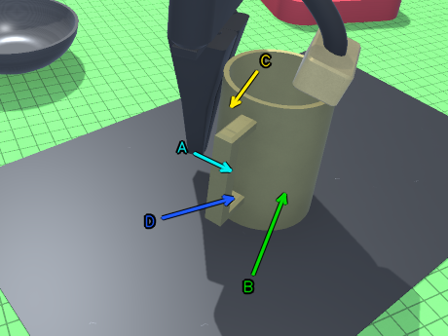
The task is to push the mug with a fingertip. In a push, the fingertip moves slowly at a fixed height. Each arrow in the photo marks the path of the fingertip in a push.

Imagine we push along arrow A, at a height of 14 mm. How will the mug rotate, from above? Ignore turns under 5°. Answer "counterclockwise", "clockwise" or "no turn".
no turn
